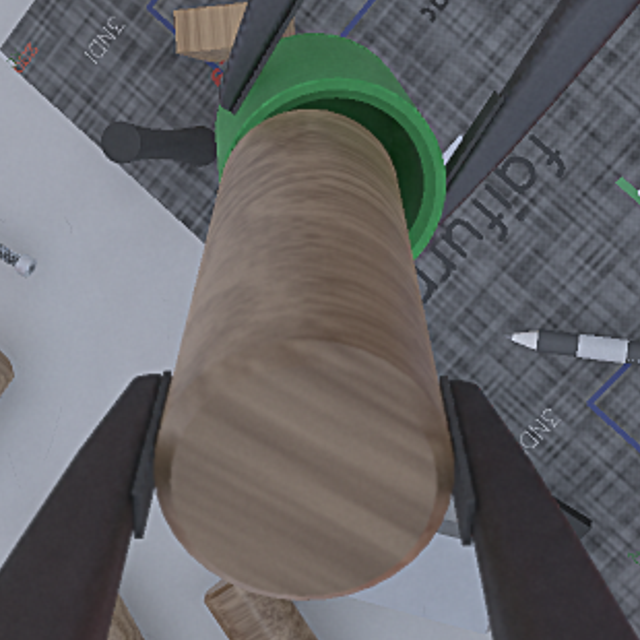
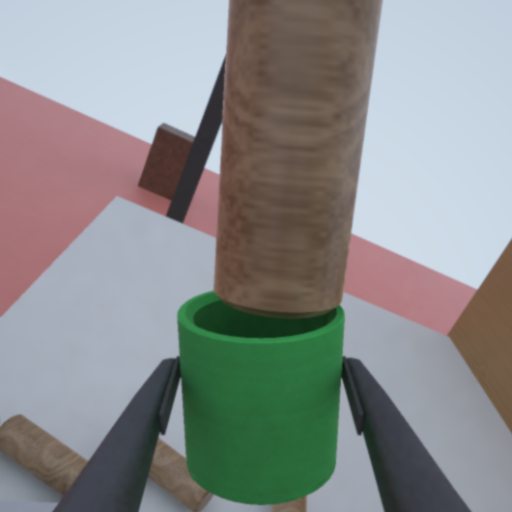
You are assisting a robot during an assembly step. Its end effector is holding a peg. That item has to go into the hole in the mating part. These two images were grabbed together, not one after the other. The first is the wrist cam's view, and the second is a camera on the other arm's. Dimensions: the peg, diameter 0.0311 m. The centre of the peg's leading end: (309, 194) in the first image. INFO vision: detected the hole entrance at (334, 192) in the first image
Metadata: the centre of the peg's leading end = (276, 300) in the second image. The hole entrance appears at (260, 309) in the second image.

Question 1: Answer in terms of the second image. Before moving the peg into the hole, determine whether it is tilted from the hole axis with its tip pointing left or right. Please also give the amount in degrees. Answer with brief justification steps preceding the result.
Tip at (276, 300)
50 mm back along its center line: (298, 73)
If it were straight, that would be at (279, 72)
The difference has a component of 19.3 px right
At about 4.77 px/mm, that's 19.3 / 4.77 = 4.0 mm
Its tail end leans asin(4.0 / 50) = 5° that way, so its tip points left
Final answer: left, 5 degrees

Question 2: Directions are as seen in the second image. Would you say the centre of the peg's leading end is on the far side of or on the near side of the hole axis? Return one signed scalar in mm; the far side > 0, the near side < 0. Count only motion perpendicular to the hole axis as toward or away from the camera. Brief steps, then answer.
The second image: tip at (276, 300), hole at (260, 309)
The first image: tip at (309, 194), hole at (334, 192)
Let g be the gap along the axis, d the offset away from the second image's camera, and s the offset to the right in the second image
s ≈ 3.9 mm
In the second image it looks 2.1 mm out along the axis: 0.94 g + 0.34 d - 0.01 s = 2.1
In the first image it looks -4.2 mm across the axis (right is positive): -0.79 d - 0.62 s = -4.2
Solving: g = 1.5 mm, d = 2.3 mm
Final answer: +2.3

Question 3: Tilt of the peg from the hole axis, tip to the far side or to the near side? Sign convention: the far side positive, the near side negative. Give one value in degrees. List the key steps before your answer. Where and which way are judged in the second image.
If it were straight, the peg would be seen about 71° from end-on
It's seen about 74° from end-on
Its tail end leans 74 - 71 = 3° to the far side, so its tip points to the near side
Final answer: -3

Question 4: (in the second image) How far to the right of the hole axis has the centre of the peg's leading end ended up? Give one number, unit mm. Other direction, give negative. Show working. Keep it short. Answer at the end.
Tip at (276, 300), hole at (260, 309)
Gap along the axis ≈ 1.4 mm
Pushed straight in, it lands at (276, 306)
Its miss has a component of 16.1 px right
Scale that way ≈ 4.14 px/mm
Offset = 16.1 / 4.14 = 3.9 mm
Final answer: +3.9
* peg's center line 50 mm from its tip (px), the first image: (306, 303)
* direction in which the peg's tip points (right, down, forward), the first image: [0.02, -0.42, 0.91]
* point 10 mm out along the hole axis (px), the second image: (260, 268)
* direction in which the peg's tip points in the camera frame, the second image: [-0.07, 0.93, 0.35]
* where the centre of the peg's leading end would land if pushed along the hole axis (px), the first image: (308, 192)

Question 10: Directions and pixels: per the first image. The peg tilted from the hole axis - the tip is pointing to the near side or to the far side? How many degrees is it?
far side, 2 degrees

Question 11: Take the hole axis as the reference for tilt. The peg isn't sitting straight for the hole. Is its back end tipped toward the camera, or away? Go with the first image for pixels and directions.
Toward
